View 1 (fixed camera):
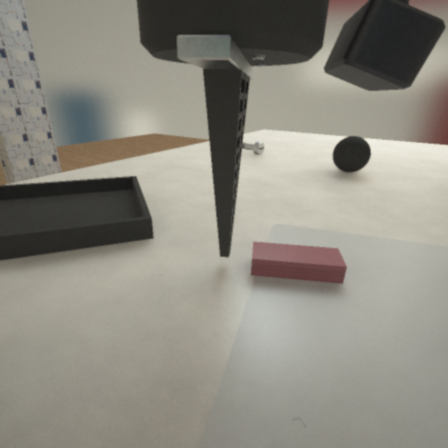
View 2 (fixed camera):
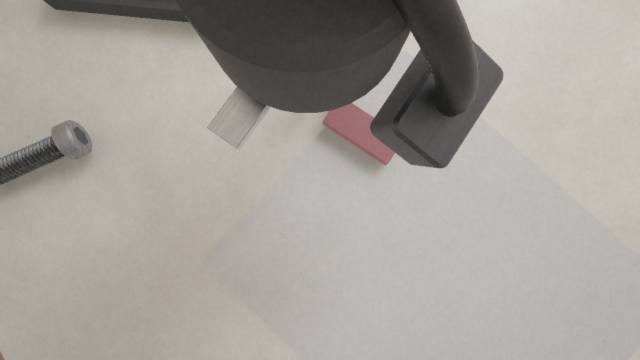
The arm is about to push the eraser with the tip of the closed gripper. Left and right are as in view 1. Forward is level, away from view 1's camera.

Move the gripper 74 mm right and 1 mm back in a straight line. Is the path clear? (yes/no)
no
